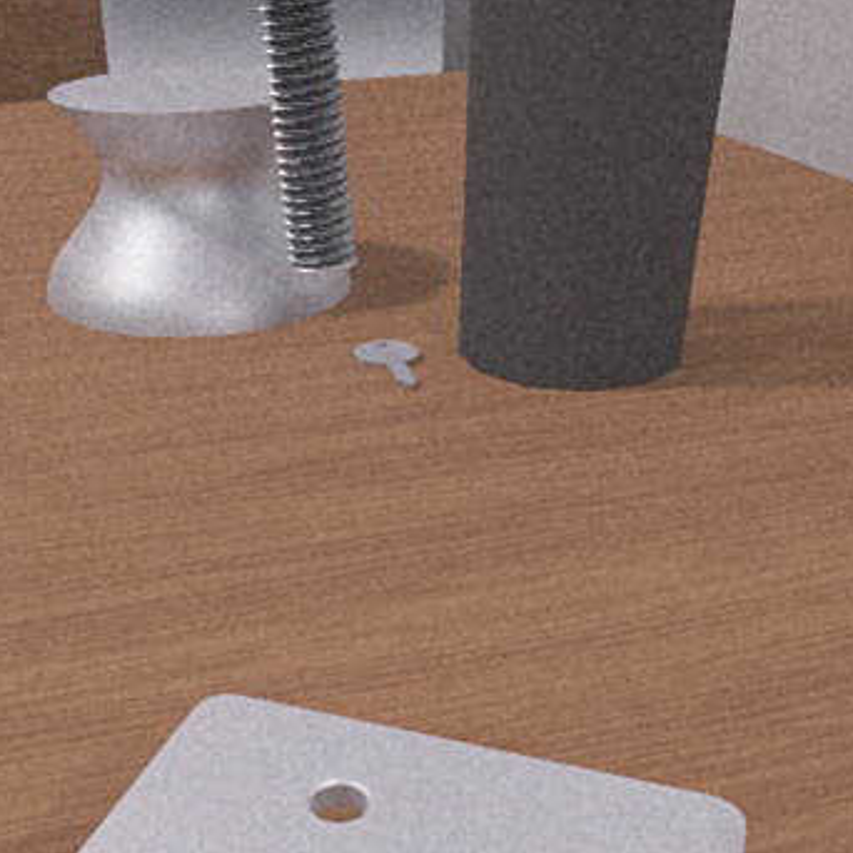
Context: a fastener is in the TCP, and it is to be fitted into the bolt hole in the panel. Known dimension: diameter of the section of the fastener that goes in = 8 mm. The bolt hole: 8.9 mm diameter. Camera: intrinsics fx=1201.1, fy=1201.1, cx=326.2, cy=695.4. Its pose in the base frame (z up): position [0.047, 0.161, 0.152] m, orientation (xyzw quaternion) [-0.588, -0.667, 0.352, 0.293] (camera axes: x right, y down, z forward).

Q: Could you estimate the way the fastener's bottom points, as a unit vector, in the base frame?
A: [0.02, 0.07, -1.00]
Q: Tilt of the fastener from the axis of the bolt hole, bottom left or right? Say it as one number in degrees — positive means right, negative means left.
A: 4
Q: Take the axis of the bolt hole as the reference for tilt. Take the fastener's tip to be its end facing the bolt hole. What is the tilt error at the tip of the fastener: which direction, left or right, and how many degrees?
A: Right, 4°
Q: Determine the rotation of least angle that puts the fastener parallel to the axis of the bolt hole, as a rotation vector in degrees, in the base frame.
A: [-4, 1, 0]
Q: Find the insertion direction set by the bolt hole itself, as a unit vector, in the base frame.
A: [0.00, 0.00, -1.00]
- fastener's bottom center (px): (322, 266)
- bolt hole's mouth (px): (339, 799)
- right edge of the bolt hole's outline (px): (368, 799)
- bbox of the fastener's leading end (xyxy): [288, 256, 356, 275]
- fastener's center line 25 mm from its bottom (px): (298, 10)
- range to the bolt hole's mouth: 18.0 cm
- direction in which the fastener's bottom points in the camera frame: [0.10, 0.83, 0.55]
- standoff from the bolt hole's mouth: 78 mm
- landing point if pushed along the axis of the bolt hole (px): (335, 797)
